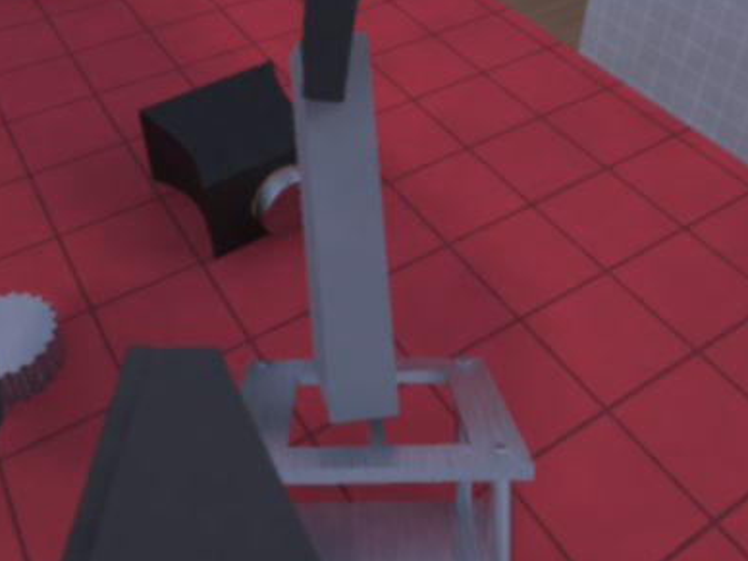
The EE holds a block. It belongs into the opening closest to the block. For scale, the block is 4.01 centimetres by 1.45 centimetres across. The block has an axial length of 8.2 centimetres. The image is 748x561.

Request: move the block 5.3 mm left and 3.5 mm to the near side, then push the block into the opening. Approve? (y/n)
No. Tilt the block's tail end 4 degrees right and 3 degrees to the near side, pivoting on its tip. Turn it 7 degrees clockwise, as seen from its tail end. Then make that move, and slide it straight in.

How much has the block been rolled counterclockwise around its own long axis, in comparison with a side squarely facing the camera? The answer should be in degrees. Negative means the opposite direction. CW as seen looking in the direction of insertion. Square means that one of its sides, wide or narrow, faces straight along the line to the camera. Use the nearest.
+6

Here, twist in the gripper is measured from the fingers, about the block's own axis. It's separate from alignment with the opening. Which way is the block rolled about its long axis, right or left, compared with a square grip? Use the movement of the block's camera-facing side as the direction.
right

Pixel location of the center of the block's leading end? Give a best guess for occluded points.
[353, 391]

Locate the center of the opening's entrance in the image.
[330, 405]

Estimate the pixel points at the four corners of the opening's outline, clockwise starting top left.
[298, 373], [366, 372], [370, 446], [285, 447]

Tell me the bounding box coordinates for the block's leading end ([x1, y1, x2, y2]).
[317, 365, 397, 424]

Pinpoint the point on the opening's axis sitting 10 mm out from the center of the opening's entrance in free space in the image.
[329, 362]

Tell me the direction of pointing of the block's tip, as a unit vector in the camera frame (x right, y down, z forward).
[0.08, 1.00, 0.00]

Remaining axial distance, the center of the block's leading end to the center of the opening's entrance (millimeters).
1.8 mm

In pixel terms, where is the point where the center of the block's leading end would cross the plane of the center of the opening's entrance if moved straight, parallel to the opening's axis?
[353, 399]
